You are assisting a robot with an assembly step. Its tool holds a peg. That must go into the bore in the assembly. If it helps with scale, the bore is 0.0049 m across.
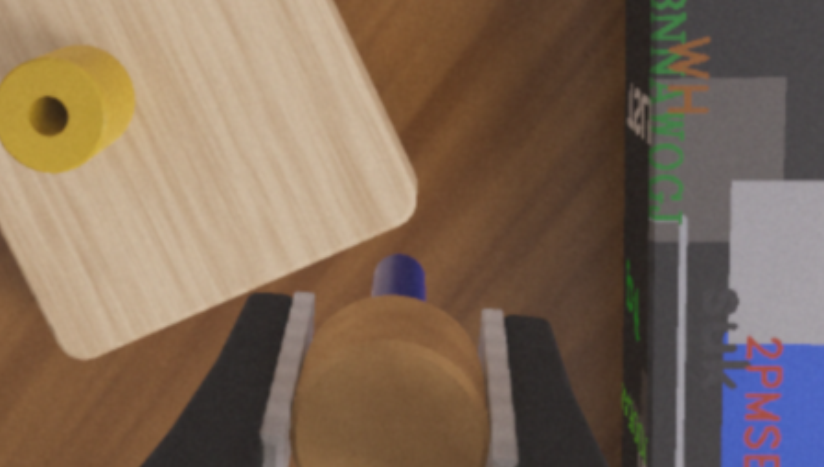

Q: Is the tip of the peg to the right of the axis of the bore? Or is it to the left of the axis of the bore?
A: right
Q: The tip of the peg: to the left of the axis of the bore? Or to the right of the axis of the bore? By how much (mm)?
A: 42.2 mm right
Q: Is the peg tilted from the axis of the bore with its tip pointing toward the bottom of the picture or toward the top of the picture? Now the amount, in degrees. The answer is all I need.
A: 0°
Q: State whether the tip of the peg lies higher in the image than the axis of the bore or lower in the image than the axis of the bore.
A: lower
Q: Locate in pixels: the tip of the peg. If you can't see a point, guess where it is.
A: x=399, y=277
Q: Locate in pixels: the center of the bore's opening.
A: x=48, y=116
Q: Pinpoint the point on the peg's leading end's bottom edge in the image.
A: x=399, y=296
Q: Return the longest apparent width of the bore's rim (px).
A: 42
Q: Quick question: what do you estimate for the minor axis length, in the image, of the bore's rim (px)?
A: 39
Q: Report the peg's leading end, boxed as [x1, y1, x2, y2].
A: [379, 257, 420, 296]
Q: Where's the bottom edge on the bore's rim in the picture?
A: x=49, y=136
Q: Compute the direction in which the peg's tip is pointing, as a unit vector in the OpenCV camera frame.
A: [0.08, -0.13, 0.99]
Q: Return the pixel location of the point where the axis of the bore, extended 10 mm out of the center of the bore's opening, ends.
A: x=16, y=133
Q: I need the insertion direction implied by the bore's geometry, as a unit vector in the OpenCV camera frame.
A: [0.08, -0.13, 0.99]
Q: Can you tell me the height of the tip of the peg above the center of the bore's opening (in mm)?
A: 26.4
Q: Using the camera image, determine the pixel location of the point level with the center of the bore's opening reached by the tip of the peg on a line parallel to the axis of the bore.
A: x=404, y=200
